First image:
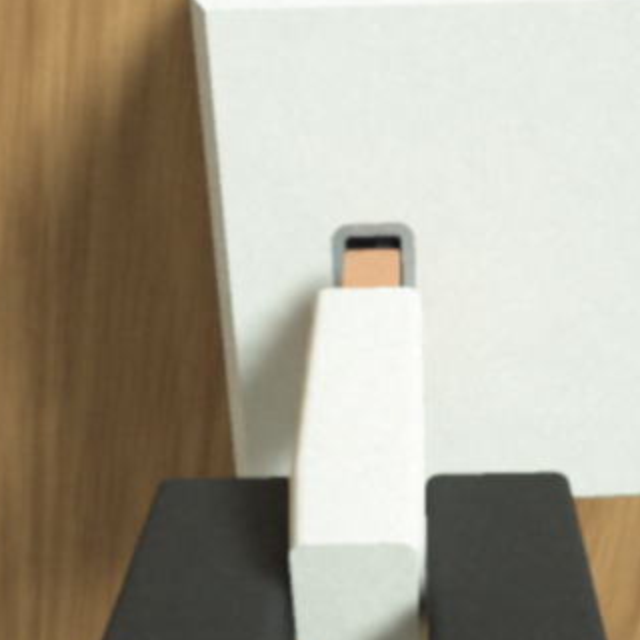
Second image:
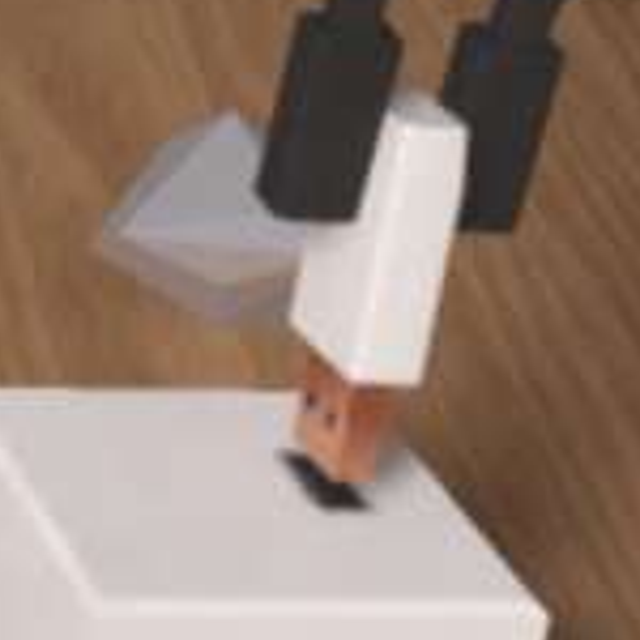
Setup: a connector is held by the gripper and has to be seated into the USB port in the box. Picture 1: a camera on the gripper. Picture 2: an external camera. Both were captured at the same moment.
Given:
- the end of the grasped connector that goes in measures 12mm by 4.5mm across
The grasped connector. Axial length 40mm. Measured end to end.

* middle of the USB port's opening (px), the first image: [375, 301]
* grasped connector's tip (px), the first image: [374, 311]
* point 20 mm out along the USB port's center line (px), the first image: [381, 414]
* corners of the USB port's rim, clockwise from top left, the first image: [344, 236], [401, 234], [405, 363], [350, 365]
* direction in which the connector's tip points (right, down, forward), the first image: [-0.01, -0.50, 0.87]
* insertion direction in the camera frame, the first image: [-0.06, -0.42, 0.90]
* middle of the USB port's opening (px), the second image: [325, 481]
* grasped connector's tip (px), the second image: [330, 461]
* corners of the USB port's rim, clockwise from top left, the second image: [282, 454], [326, 454], [369, 509], [324, 509]
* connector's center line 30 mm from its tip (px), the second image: [388, 191]
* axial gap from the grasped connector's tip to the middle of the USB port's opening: 2.5 mm
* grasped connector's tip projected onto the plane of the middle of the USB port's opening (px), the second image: [326, 482]
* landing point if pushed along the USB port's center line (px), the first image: [374, 299]
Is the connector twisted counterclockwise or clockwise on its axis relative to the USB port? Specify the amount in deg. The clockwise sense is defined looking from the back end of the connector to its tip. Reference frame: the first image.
0°
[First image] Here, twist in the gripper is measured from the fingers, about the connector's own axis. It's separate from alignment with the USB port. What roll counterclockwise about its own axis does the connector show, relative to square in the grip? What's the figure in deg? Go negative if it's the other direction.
0
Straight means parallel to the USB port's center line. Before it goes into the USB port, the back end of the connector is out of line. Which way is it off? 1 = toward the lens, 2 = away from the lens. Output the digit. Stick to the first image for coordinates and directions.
2
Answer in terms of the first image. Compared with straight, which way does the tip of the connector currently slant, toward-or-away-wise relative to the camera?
Toward the camera
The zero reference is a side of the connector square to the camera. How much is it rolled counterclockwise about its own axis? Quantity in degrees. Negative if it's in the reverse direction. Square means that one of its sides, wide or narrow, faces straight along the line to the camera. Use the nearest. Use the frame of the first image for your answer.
4
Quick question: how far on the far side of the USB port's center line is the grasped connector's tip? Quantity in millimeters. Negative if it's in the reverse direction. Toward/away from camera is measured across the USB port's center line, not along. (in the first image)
-0.2
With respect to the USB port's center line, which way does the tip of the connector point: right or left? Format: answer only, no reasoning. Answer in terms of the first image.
right
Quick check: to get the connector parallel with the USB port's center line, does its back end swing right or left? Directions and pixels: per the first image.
right
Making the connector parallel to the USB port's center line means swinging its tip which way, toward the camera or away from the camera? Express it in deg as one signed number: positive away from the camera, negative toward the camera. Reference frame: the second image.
5
